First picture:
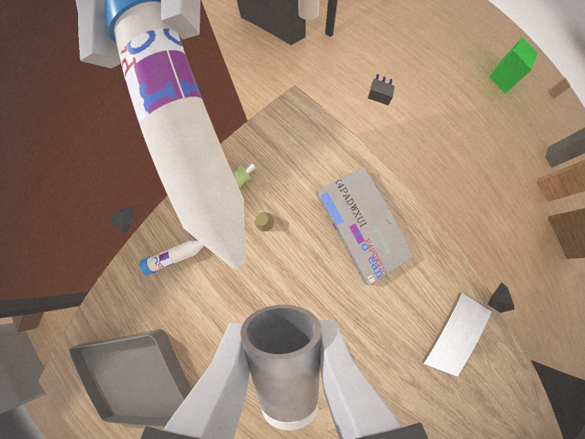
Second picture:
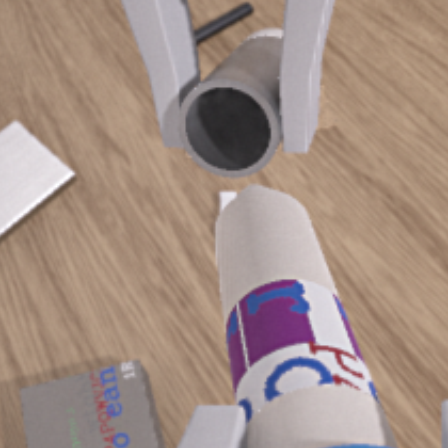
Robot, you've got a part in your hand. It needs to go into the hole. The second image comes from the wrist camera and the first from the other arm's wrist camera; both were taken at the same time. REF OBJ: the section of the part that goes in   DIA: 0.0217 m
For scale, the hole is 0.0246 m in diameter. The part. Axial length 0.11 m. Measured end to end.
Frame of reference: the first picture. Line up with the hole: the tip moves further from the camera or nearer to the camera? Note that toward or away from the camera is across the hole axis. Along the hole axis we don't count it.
Nearer

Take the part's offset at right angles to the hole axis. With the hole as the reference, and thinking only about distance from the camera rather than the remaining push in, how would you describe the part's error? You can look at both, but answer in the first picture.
Further from the camera than the target

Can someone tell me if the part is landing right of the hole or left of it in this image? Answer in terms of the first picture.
It's landing left of it.

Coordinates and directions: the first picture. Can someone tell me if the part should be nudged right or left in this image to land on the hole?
It should be nudged right.

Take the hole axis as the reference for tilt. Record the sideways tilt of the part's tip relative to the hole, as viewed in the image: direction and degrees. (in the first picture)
Right, 19°

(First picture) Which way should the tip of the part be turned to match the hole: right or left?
Left

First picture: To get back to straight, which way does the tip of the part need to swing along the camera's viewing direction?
Away from the camera

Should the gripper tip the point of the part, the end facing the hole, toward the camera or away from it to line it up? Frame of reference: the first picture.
Away from it
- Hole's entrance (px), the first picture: (280, 328)
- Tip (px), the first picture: (239, 263)
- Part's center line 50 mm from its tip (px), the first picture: (176, 126)
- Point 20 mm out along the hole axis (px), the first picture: (276, 283)
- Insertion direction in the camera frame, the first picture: [0.04, 0.95, 0.31]
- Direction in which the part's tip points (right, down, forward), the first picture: [0.37, 0.89, 0.28]
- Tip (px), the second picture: (253, 194)
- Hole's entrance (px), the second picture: (227, 129)
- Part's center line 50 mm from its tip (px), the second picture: (282, 314)
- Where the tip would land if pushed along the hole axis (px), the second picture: (273, 156)
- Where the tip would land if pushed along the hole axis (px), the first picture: (248, 316)

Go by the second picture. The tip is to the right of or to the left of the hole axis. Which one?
Right

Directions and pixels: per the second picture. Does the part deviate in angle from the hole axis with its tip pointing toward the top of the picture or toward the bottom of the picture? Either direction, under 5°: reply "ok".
ok

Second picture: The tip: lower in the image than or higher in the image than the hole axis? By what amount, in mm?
Lower, 7 mm

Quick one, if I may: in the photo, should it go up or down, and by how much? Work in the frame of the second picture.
Up, 7 mm
